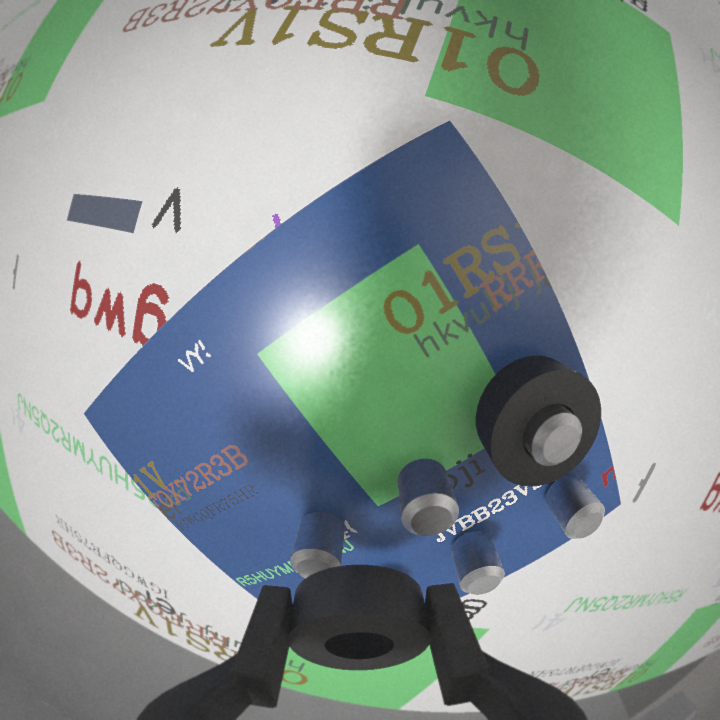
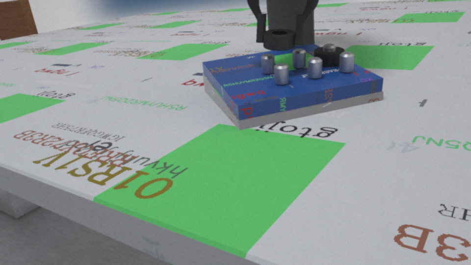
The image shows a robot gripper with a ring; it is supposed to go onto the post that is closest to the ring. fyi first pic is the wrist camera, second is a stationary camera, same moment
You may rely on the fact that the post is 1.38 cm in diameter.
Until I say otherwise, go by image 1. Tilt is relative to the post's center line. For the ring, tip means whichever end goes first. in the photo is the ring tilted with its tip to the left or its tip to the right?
left
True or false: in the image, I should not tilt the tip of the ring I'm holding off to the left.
True
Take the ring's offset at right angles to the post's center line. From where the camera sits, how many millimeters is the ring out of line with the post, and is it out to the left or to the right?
12 mm, to the right
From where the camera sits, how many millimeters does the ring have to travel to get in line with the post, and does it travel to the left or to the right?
12 mm, to the left
